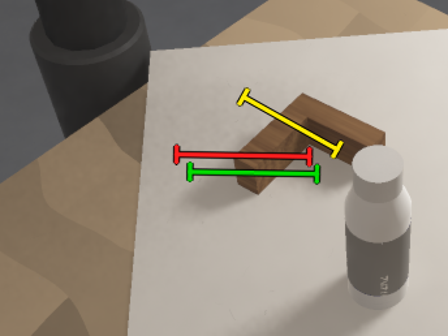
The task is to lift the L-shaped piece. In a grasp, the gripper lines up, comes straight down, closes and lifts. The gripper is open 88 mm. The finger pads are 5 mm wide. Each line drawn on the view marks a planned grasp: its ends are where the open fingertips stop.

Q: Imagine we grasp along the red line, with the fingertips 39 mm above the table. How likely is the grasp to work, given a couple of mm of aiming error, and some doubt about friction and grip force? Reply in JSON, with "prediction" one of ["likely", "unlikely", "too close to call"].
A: {"prediction": "unlikely"}
